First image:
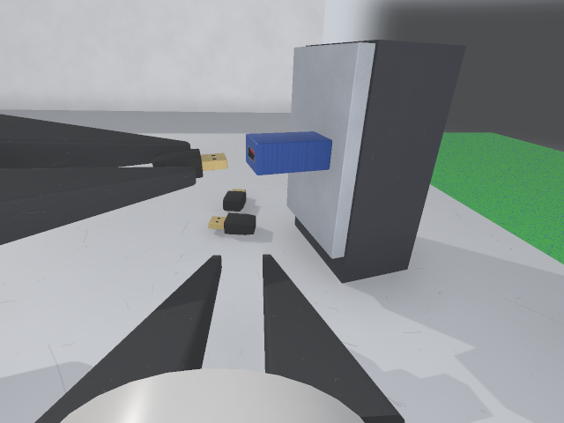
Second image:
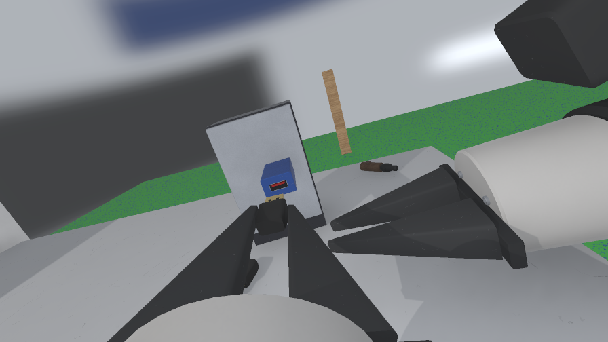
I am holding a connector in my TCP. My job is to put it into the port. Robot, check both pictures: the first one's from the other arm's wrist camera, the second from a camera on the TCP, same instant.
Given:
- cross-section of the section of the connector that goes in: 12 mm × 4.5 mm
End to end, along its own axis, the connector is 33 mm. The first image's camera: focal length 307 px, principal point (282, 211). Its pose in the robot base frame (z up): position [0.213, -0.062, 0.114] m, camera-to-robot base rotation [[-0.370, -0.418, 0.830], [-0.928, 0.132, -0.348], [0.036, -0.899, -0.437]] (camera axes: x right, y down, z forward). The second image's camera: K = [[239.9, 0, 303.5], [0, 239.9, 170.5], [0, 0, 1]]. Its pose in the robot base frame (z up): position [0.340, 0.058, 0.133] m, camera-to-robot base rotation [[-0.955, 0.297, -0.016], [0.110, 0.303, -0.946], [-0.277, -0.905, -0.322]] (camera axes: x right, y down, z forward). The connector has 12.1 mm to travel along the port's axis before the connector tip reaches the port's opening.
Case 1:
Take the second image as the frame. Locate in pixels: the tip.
(275, 198)
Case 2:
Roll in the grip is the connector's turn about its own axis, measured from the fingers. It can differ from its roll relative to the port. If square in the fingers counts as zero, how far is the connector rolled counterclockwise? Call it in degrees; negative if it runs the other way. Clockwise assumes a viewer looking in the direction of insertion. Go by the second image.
15.5
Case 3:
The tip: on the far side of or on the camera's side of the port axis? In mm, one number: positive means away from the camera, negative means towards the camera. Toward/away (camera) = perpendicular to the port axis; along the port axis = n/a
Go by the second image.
4
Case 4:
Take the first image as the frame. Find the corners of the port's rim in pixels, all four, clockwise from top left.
(248, 146), (254, 152), (254, 162), (248, 155)
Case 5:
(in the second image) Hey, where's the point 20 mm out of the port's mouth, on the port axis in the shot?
(277, 197)
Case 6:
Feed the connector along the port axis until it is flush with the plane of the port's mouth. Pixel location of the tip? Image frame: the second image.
(276, 191)
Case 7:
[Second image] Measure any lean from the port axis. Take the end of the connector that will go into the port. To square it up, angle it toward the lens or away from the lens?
Away from the lens
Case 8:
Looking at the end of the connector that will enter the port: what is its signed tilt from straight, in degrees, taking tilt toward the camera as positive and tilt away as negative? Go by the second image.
3.4°
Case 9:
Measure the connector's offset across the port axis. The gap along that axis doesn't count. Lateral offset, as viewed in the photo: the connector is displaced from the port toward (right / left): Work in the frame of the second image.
Left
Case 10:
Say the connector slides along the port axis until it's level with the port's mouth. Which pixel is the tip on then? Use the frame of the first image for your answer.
(249, 159)
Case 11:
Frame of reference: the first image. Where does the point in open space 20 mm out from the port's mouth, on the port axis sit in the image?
(210, 156)
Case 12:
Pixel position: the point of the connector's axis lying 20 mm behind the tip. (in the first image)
(184, 164)
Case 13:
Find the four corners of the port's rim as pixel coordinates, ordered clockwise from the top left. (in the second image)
(269, 185), (285, 180), (287, 186), (271, 191)
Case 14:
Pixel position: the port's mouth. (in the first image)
(251, 153)
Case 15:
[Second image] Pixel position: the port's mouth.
(278, 185)
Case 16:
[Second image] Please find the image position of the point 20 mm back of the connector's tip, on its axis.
(272, 214)
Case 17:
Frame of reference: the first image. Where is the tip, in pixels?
(225, 160)
